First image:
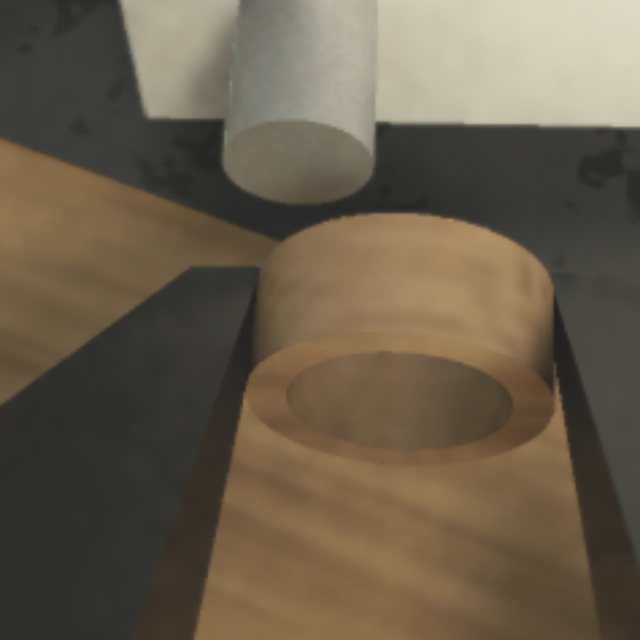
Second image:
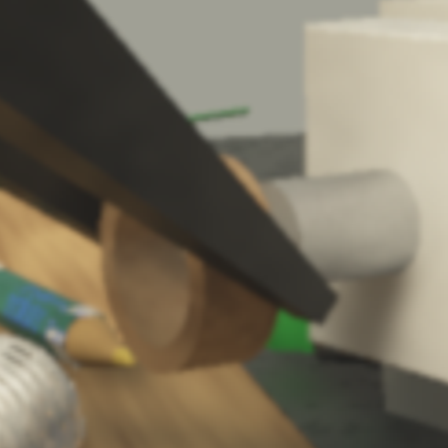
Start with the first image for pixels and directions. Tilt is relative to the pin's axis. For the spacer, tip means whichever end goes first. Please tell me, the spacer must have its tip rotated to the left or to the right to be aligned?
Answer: To the left.

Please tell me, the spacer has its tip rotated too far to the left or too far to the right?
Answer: Too far to the right.

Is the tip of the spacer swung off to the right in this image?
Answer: Yes.

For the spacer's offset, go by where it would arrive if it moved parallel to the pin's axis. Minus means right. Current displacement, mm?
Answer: -11 mm

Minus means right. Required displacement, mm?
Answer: 11 mm
